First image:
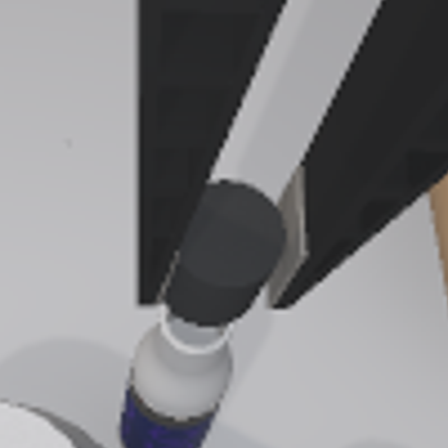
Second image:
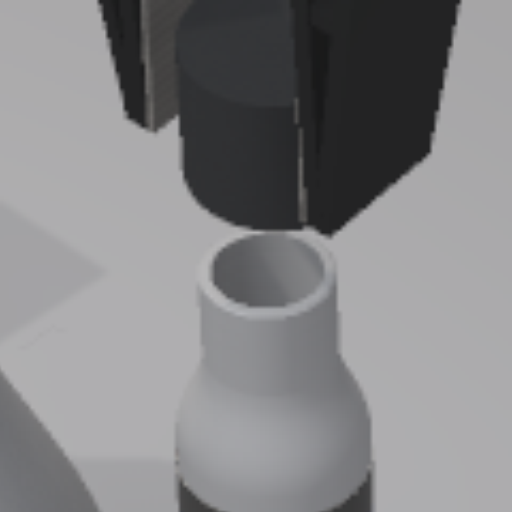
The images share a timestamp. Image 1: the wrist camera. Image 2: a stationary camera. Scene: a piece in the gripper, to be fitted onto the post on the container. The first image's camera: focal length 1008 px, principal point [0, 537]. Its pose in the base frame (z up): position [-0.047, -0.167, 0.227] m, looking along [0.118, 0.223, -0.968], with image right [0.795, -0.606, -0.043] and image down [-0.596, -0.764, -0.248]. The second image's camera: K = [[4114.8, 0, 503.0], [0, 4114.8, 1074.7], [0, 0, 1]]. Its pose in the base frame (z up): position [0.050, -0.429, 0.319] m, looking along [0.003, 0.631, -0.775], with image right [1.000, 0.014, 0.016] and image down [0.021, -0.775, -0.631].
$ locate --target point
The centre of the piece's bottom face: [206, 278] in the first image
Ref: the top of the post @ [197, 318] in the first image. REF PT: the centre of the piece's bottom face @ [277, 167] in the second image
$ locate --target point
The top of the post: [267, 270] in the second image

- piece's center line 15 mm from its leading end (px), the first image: [227, 235]
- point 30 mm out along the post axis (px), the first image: [226, 227]
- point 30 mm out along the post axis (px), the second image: [258, 12]
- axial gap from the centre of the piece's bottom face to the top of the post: 11.2 mm
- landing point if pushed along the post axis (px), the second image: [280, 260]
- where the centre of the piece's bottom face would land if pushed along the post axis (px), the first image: [197, 309]
